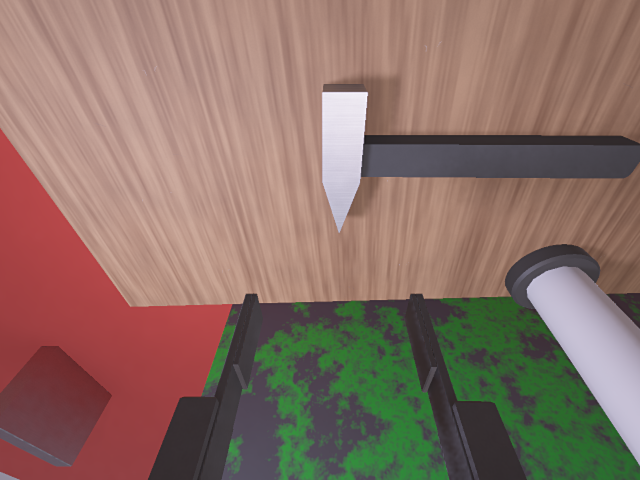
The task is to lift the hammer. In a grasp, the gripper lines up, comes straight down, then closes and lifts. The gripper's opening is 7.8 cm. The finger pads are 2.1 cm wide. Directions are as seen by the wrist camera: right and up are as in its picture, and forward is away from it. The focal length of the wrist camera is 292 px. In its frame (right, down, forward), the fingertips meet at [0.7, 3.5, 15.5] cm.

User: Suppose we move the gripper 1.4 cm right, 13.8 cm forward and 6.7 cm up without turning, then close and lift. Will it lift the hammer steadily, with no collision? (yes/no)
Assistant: no
